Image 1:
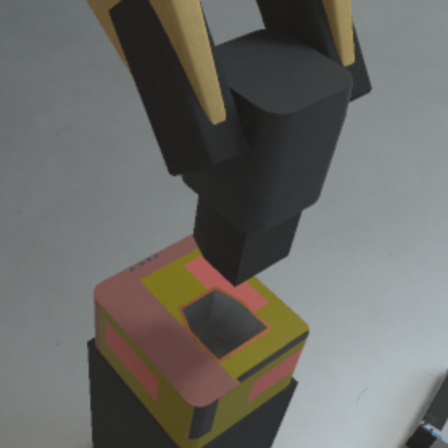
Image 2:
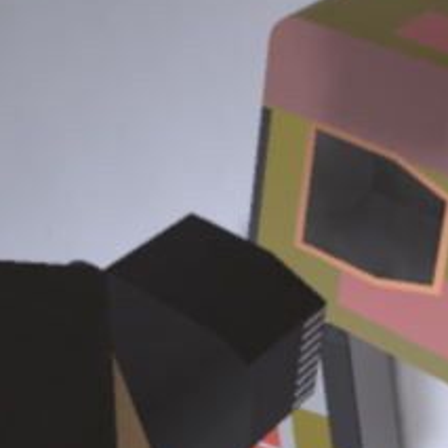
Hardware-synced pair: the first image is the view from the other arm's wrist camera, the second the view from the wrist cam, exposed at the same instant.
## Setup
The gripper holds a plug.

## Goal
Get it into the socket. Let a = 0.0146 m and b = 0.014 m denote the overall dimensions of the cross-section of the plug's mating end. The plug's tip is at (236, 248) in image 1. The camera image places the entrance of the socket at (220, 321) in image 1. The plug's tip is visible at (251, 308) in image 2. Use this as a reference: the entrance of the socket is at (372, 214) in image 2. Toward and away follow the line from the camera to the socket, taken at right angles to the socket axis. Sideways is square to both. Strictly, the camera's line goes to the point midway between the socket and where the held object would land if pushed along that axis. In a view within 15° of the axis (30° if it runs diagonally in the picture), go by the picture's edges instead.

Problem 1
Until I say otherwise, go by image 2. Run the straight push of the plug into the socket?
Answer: Yes. It's lined up and straight, so guide it straight in.
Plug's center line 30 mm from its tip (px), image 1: (263, 117)
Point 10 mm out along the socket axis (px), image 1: (226, 292)
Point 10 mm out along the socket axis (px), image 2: (323, 251)
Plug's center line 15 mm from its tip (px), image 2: (154, 383)
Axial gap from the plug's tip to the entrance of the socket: 0.0231 m
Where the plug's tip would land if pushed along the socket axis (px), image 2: (372, 214)
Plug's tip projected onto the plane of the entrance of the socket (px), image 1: (220, 320)
